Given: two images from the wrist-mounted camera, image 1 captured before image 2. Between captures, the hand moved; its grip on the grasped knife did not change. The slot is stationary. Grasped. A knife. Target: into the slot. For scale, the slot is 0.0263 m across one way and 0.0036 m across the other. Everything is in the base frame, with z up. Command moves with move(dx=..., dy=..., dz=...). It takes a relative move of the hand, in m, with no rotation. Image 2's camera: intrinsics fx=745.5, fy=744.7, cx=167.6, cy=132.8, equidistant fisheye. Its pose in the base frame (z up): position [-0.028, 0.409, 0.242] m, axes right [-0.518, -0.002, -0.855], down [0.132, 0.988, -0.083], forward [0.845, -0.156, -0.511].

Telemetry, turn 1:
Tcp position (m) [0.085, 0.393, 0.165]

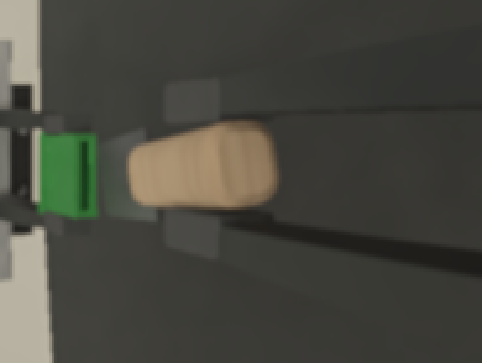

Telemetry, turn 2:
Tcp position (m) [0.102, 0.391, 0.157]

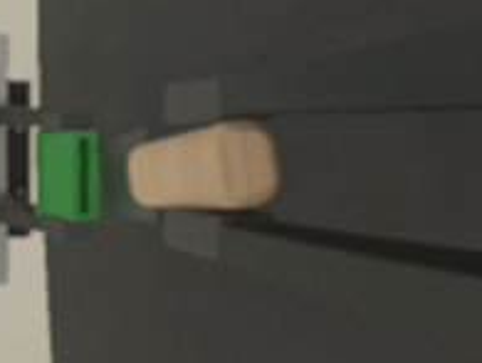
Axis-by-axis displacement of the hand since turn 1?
[0.017, -0.002, -0.008]

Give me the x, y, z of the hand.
[0.102, 0.391, 0.157]
